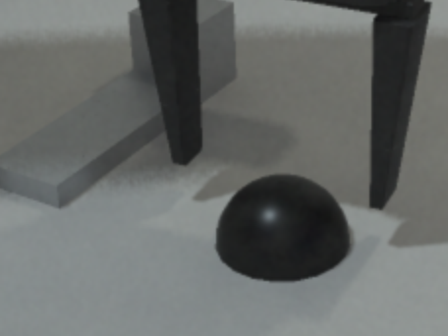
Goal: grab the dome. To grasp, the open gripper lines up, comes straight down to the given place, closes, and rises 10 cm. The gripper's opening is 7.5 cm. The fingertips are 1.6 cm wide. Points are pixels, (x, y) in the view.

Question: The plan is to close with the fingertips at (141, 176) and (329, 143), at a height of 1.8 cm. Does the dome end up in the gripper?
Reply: No
